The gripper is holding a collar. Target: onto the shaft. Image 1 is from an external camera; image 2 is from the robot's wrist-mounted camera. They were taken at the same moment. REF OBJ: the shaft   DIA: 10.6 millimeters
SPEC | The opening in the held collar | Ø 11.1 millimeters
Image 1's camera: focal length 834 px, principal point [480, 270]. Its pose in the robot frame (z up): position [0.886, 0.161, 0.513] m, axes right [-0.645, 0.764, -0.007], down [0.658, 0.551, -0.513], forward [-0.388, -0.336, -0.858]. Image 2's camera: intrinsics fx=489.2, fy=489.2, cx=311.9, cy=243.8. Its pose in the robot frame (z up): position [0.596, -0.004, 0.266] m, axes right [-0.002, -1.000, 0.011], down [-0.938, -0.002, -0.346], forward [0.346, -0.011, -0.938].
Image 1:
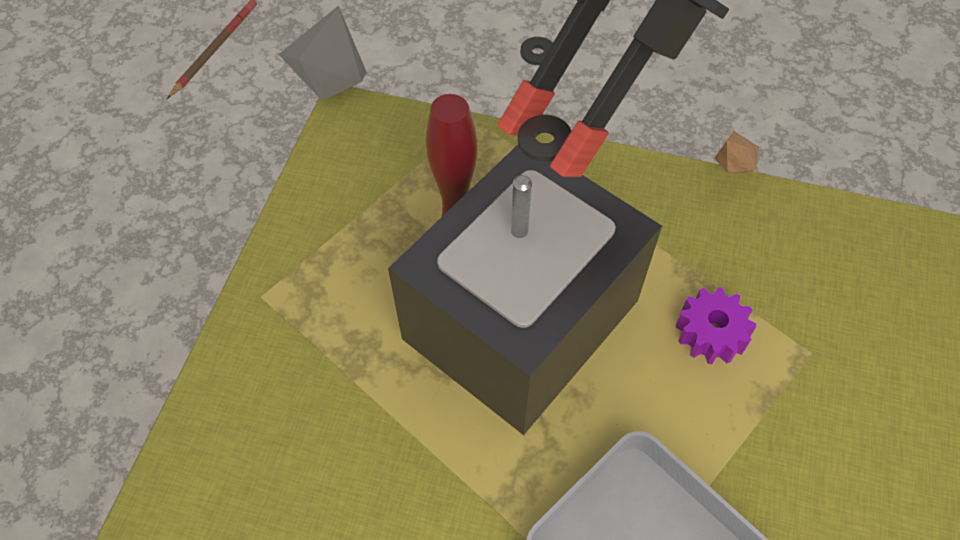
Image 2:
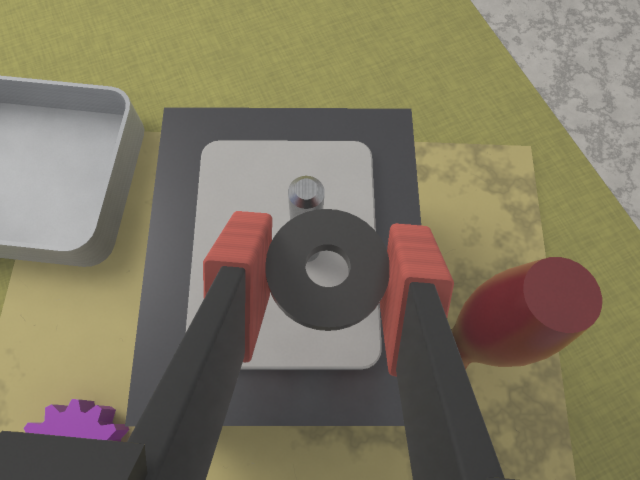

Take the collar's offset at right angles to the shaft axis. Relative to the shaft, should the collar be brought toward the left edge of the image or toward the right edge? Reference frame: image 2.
It should be brought toward the left edge.
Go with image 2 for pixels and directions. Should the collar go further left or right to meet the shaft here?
left
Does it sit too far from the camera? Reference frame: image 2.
No.
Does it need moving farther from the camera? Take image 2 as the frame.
Yes.
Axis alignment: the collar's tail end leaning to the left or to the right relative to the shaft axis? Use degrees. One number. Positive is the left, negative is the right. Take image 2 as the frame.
-1.2
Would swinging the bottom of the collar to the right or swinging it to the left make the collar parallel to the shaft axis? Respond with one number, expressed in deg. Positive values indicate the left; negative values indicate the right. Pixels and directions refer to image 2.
-1.2
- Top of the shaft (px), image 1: [522, 180]
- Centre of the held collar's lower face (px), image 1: [544, 140]
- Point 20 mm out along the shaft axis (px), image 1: [524, 157]
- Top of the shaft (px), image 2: [306, 188]
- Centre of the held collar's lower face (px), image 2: [326, 271]
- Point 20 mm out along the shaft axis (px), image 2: [306, 151]
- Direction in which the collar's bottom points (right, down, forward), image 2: [-0.03, 0.37, 0.93]
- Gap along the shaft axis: 6.0 mm
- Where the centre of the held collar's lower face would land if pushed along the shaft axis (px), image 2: [325, 277]
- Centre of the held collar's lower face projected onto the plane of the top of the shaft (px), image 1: [544, 147]
